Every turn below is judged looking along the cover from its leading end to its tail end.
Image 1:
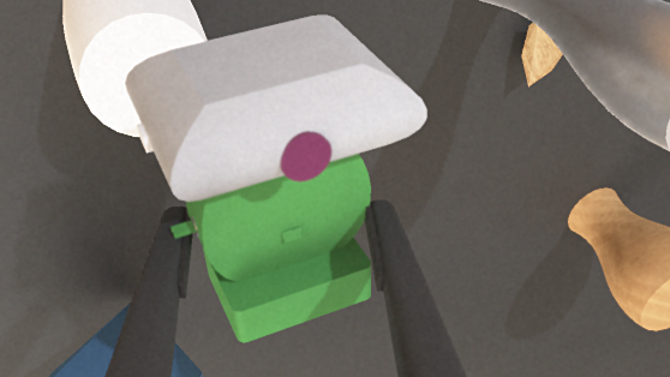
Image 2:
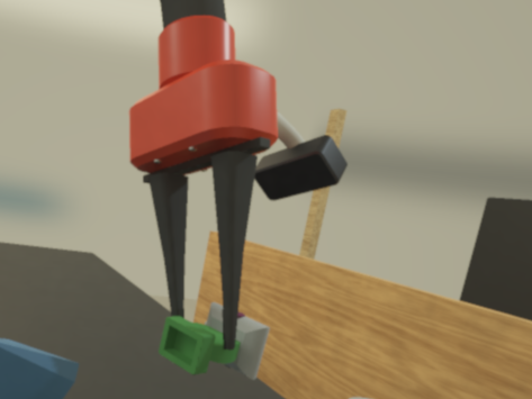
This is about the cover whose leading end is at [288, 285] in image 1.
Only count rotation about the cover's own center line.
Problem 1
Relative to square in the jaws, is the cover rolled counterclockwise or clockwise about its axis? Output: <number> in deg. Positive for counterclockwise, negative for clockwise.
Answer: -19.9

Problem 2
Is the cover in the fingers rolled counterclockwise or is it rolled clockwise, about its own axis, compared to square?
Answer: clockwise
